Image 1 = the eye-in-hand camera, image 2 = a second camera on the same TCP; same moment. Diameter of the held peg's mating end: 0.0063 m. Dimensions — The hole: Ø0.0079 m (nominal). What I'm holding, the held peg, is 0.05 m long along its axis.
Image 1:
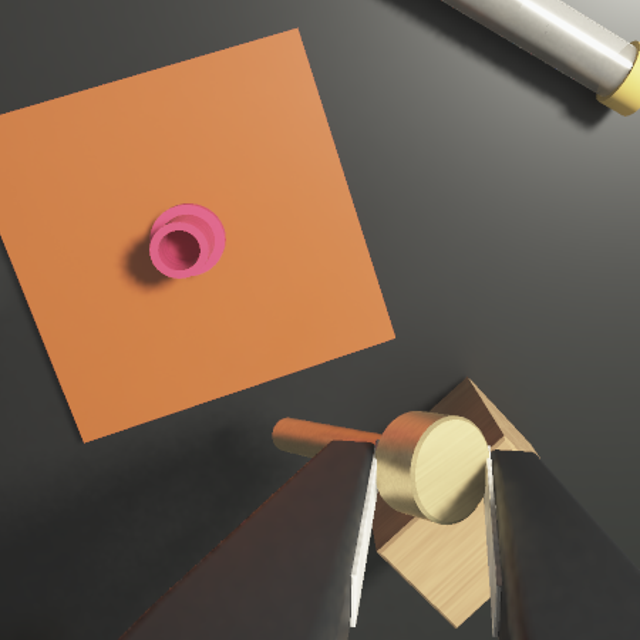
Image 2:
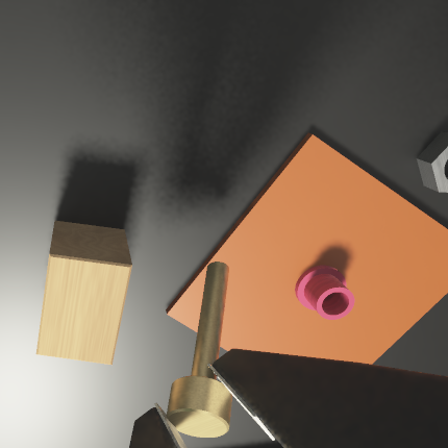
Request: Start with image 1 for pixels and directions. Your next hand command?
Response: Tilt the held peg's back end 24 deg left and 23 deg away from the camera, pivoting on its tip. Move the held peg 29 mm left and 28 mm towards the camera. Then push it straight in.
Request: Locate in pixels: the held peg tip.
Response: [286, 434]
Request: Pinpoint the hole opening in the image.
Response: [179, 250]
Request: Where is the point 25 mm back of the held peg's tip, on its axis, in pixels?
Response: [357, 449]
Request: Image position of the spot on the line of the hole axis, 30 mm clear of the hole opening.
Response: [149, 285]
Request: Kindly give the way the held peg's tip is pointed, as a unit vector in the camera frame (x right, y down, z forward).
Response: [-0.60, 0.12, 0.79]
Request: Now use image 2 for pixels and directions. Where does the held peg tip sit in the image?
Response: [218, 268]
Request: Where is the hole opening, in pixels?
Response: [335, 303]
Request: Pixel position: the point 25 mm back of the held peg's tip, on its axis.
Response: [208, 339]
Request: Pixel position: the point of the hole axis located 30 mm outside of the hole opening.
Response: [381, 351]
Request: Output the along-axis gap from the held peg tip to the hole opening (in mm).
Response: 7
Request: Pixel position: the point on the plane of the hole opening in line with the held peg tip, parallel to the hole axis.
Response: [213, 260]
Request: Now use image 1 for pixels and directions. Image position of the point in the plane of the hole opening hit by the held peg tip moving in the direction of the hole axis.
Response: [287, 420]
